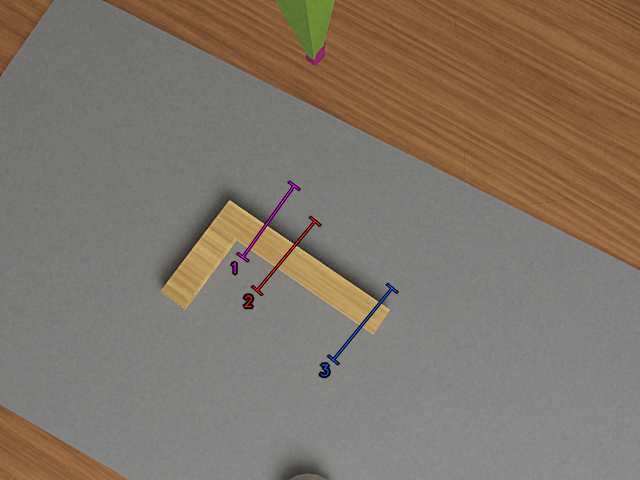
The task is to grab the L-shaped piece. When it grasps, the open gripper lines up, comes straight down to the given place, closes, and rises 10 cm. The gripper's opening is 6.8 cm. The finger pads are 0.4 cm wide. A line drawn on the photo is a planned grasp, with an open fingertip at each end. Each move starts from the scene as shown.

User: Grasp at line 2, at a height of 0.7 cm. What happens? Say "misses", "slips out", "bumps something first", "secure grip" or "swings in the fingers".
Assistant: secure grip

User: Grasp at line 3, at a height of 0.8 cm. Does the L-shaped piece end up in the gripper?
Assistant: Yes.
